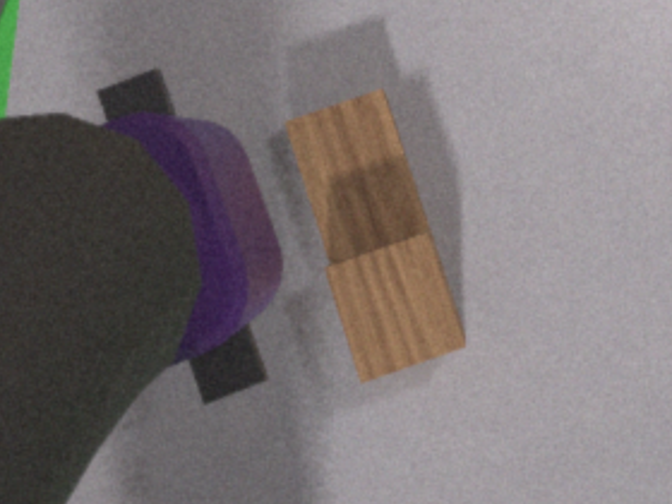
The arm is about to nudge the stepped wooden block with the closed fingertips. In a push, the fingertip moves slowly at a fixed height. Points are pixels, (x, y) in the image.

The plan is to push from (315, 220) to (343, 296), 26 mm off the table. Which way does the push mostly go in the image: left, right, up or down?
down

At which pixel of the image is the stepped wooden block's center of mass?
(381, 250)

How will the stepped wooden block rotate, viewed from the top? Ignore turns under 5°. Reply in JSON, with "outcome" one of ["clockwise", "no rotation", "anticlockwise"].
{"outcome": "anticlockwise"}
